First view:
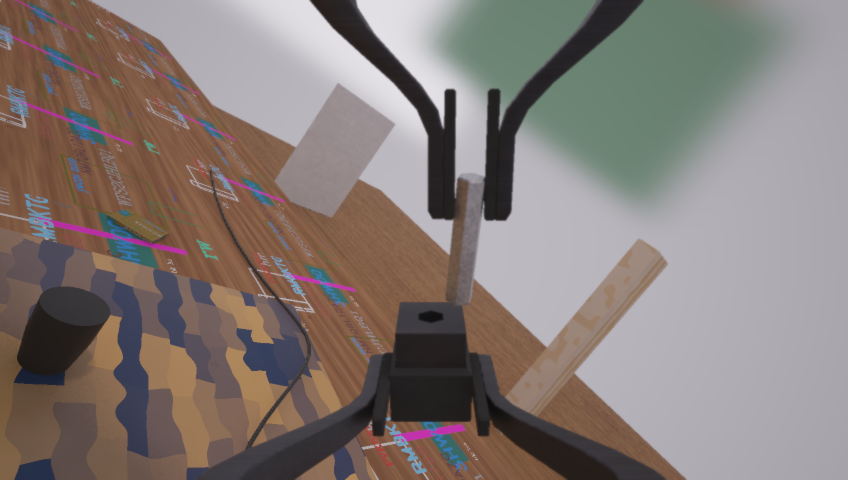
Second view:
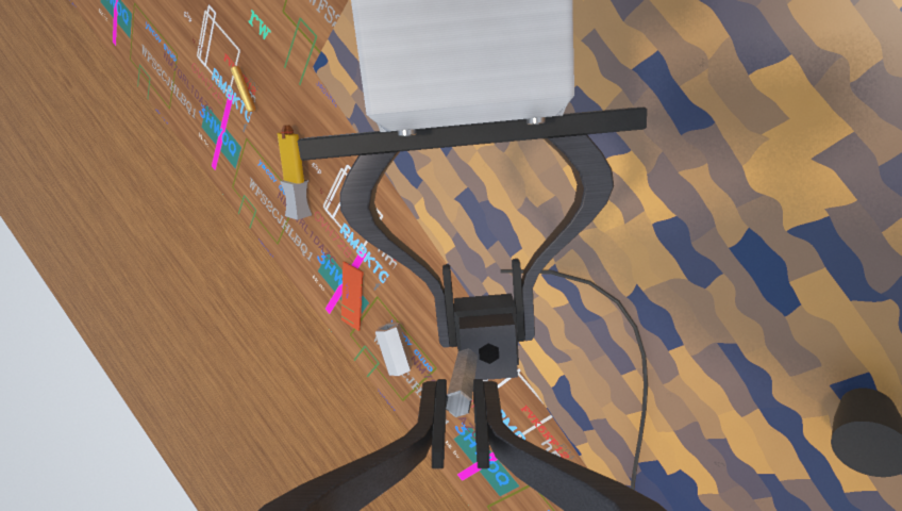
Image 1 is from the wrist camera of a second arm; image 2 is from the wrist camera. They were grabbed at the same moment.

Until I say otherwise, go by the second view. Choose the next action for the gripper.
Tilt the grasped bit's tail end 4° right and 8° farther from the camera, pivoting on its leading end. Roll it 15° counterclockwise, as seen from its tail end. Shift the grasped bit 6.6 mm right and 1.6 mm farther from the camera. Then guide it straight in.
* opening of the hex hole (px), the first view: (430, 316)
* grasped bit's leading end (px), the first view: (458, 299)
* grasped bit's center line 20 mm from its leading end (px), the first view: (466, 223)
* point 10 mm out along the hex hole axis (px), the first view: (430, 279)
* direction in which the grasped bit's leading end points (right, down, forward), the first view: [-0.07, 0.90, 0.42]
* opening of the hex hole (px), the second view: (489, 353)
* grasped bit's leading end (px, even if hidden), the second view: (467, 358)
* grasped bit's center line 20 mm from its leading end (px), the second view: (461, 385)
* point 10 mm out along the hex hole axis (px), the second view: (491, 369)
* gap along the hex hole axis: 5.2 mm
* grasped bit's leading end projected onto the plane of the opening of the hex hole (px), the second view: (466, 350)
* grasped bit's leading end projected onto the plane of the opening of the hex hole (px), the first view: (457, 319)
